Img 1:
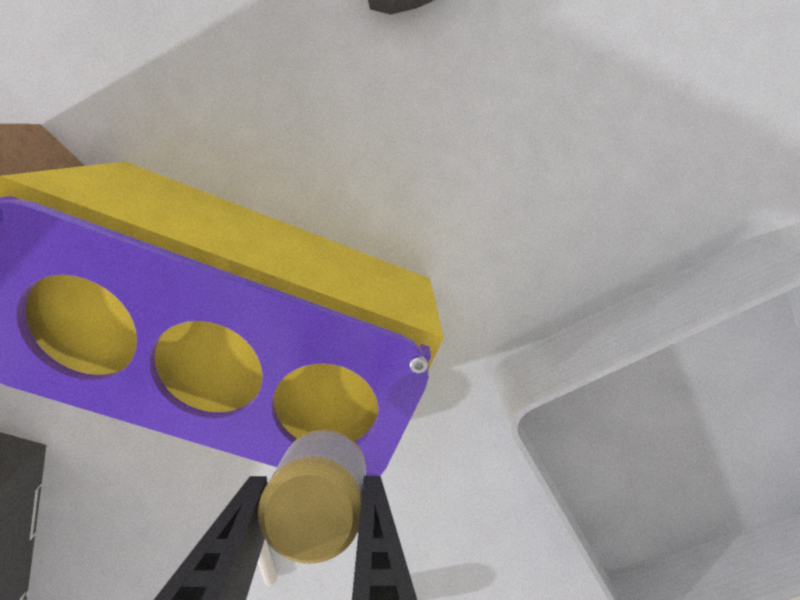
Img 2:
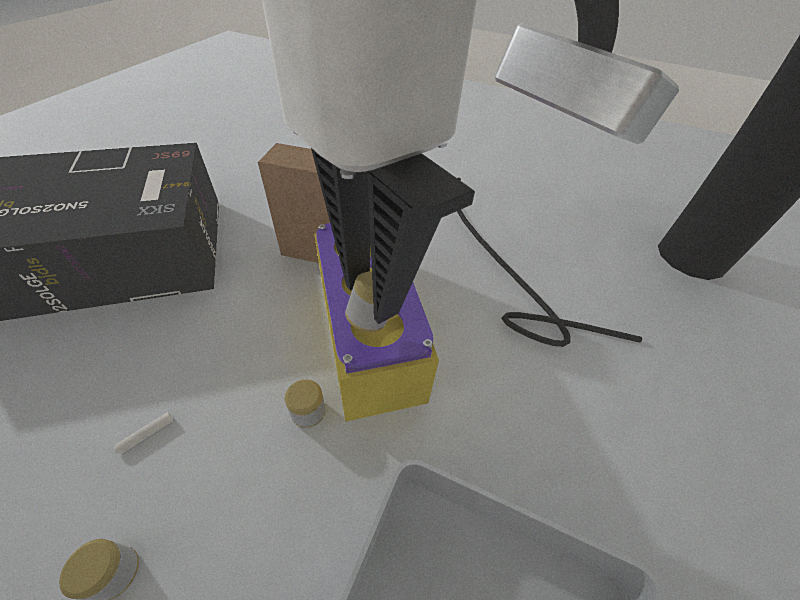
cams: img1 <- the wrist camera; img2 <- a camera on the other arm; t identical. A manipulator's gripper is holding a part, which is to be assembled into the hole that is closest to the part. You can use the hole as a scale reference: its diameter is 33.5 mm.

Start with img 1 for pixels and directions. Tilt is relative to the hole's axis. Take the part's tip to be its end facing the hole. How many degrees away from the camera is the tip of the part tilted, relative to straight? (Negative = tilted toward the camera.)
18.6°

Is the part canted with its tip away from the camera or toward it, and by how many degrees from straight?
Tip away from the camera, 18.6°

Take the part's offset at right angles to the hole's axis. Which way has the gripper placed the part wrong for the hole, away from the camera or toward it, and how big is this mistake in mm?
Away from the camera, 9 mm.

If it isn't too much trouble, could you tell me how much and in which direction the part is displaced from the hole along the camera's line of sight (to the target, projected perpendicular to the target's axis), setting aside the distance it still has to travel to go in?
9 mm away from the camera

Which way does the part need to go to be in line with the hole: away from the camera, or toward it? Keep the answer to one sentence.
It needs to go toward the camera.

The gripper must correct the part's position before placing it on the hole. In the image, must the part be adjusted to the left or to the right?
To the left

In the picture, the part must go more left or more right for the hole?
More left
